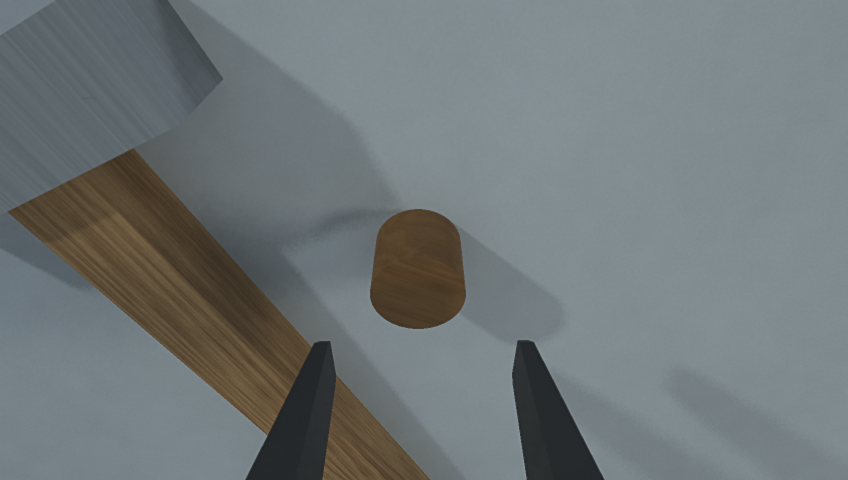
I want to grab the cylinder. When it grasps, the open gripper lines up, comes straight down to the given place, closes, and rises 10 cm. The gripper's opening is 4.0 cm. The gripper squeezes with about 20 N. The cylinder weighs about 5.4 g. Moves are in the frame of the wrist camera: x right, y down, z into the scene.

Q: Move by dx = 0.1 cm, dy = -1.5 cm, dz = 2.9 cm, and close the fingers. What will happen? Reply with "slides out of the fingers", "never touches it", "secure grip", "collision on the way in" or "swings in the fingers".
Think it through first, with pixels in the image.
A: Open fingertips: [356, 279] and [499, 278]
Their height above the table: 0.5 cm
Way in: clear.
The fingers overlap it by 1.5 cm from their tips.
Width at the pads: 2.2 cm
Once gripped, the pads press on it head-on.
Weight: about 5.4 g
Center of mass: [418, 268], 0.7 cm horizontally from the middle of where it's gripped
The pads can hold that.
Answer: secure grip
